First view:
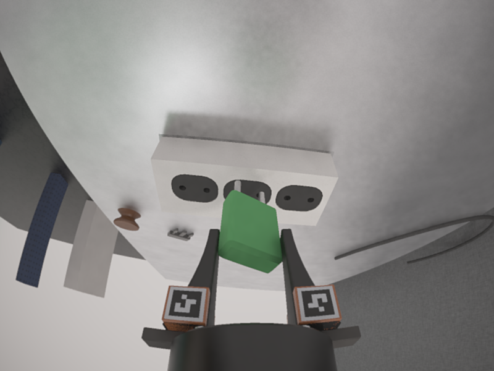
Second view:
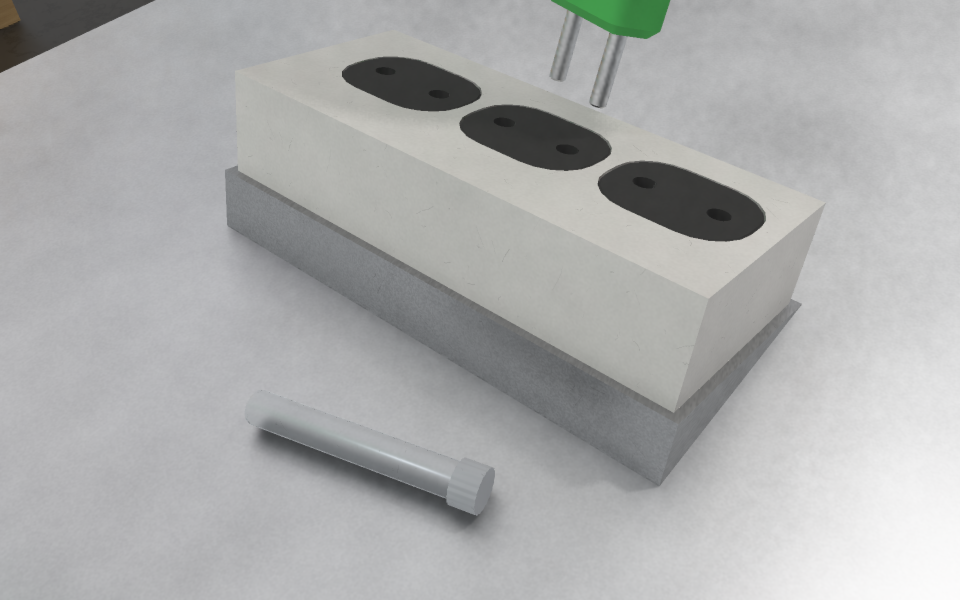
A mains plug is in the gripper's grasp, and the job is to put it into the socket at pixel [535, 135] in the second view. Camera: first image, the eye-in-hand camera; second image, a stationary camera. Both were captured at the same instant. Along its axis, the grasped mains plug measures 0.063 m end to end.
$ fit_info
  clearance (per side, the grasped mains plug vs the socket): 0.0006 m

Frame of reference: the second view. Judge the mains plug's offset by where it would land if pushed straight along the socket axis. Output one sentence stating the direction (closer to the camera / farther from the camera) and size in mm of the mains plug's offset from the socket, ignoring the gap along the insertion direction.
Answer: The mains plug is 12.2 mm farther from the camera.
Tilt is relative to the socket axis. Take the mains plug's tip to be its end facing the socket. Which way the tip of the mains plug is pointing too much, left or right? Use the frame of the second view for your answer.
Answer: It points too much to the left.
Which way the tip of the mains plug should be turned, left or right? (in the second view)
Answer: It should be turned to the right.
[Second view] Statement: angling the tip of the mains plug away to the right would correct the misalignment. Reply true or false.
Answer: true
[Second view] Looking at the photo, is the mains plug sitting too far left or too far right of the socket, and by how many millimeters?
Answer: Too far right, 8.1 mm
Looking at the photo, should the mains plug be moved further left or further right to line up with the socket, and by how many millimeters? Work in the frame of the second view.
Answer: Further left, 8.1 mm
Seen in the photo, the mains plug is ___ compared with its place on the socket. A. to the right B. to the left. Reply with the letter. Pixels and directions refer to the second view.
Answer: A
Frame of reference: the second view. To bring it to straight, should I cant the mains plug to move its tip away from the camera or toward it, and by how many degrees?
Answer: Tip away from the camera, 7°
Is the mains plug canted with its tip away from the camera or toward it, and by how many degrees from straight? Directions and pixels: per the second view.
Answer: Tip toward the camera, 7°
